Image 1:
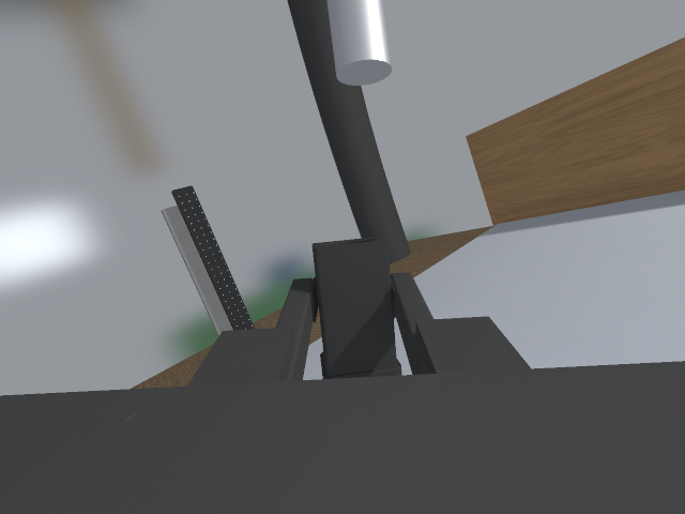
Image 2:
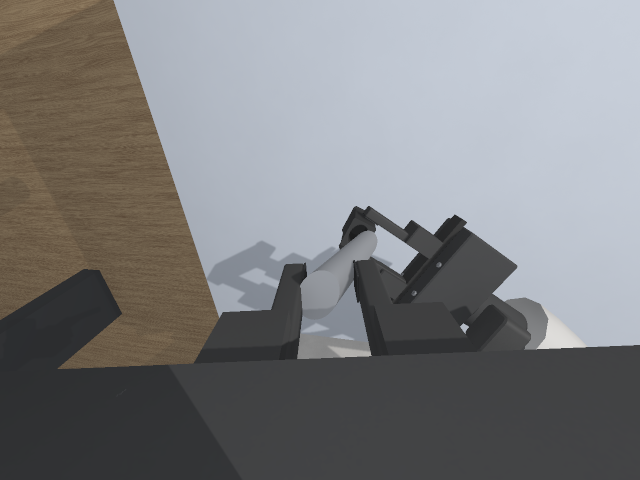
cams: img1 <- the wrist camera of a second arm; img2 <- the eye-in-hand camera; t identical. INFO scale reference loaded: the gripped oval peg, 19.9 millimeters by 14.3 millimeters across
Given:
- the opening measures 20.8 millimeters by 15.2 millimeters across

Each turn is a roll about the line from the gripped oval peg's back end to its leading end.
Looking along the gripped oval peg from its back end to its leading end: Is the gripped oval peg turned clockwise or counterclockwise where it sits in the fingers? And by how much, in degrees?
Clockwise, 33 degrees
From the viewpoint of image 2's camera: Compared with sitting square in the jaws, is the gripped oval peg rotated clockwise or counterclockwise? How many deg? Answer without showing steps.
Clockwise, 33 degrees
